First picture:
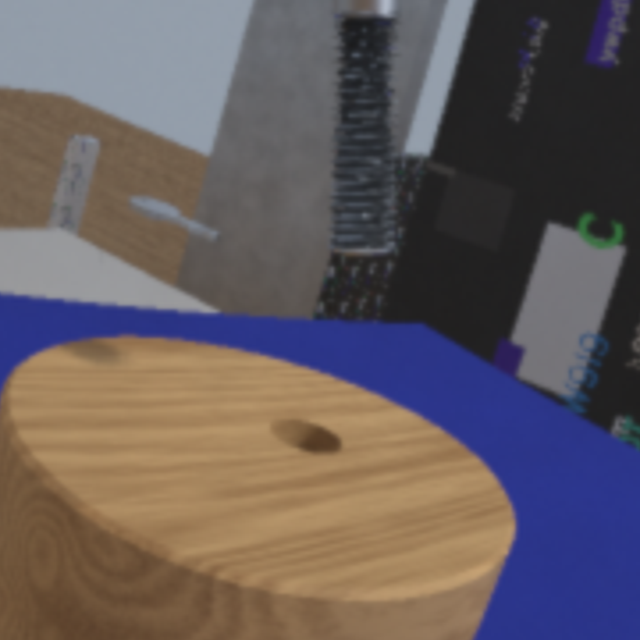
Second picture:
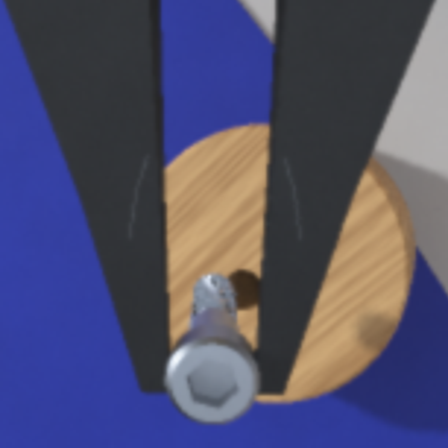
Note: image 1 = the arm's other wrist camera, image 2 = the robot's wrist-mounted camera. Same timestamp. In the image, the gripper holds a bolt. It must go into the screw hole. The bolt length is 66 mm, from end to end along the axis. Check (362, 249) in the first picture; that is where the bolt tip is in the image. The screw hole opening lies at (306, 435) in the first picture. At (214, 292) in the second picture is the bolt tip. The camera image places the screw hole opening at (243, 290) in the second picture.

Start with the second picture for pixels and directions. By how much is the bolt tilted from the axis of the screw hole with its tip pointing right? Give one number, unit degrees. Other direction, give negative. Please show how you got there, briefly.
Tip at (214, 292)
50 mm back along its center line: (213, 355)
If it were straight, that would be at (142, 338)
The difference has a component of 67.6 px right
At about 5.26 px/mm, that's 67.6 / 5.26 = 12.9 mm
Its back end leans asin(12.9 / 50) = 15° that way, so its tip points left
Final answer: -15
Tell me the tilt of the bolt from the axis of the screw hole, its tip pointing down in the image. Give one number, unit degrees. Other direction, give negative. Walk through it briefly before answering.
Tip at (214, 292)
50 mm back along its center line: (213, 355)
If it were straight, that would be at (142, 338)
The difference has a component of 14.3 px down in the image
At about 5.32 px/mm, that's 14.3 / 5.32 = 2.7 mm
Its back end leans asin(2.7 / 50) = 3° that way, so its tip points up in the image
Final answer: -3
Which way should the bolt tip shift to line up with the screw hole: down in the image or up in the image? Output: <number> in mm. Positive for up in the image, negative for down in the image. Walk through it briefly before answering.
Tip at (214, 292), screw hole at (243, 290)
Gap along the axis ≈ 32.5 mm
Pushed straight in, it lands at (245, 273)
Its miss has a component of 17.2 px up in the image
Scale that way ≈ 3.57 px/mm
Offset = 17.2 / 3.57 = 4.8 mm
Final answer: -4.8
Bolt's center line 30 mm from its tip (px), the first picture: (365, 40)
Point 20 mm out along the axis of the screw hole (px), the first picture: (341, 319)
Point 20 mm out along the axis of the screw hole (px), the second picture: (225, 303)
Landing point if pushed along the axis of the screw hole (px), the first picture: (302, 447)
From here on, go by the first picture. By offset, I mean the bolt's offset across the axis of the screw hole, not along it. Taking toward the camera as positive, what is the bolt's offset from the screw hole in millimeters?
4.8 mm
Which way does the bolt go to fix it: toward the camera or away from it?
Away from the camera, 4.8 mm.
